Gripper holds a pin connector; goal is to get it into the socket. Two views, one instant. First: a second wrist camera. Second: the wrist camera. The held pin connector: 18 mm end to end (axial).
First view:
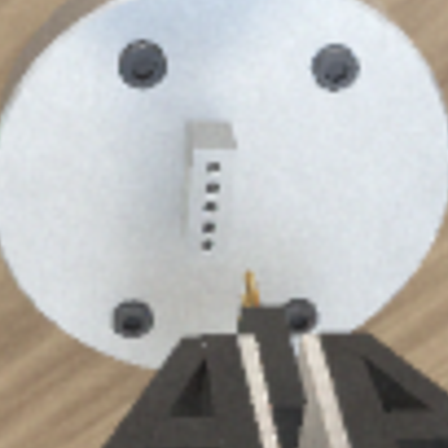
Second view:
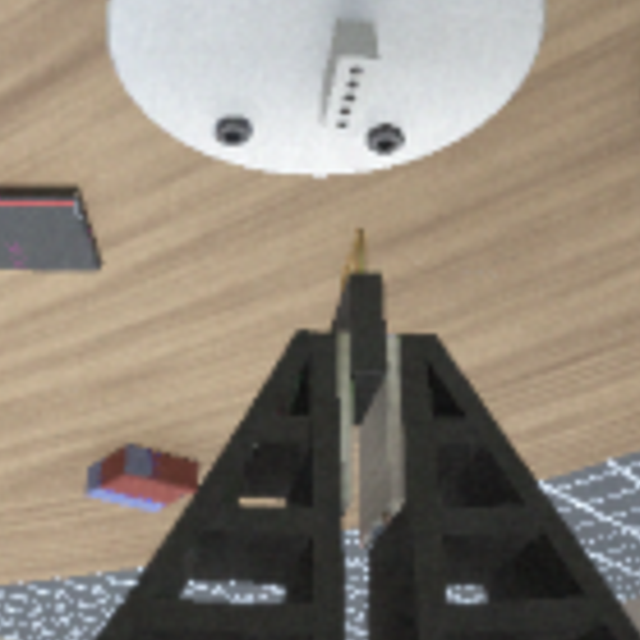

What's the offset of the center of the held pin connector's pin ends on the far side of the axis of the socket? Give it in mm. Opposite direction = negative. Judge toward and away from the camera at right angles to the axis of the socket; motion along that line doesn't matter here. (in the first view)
-1.8
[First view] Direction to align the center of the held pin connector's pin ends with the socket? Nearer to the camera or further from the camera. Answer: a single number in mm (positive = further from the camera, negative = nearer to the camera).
1.8
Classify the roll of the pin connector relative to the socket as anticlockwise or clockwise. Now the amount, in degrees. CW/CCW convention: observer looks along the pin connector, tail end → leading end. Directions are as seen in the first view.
0°
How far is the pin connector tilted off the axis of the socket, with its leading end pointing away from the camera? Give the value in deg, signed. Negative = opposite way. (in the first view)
0
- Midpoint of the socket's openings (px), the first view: [210, 208]
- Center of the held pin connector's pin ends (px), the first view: [242, 319]
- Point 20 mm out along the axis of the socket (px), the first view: [234, 325]
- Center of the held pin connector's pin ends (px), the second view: [352, 254]
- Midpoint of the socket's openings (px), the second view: [349, 98]
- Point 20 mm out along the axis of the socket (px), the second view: [358, 234]
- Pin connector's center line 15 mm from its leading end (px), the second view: [356, 374]
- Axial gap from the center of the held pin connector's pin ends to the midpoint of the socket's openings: 21.5 mm
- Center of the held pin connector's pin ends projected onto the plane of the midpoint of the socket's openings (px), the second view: [343, 108]
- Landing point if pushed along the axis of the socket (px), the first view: [215, 193]
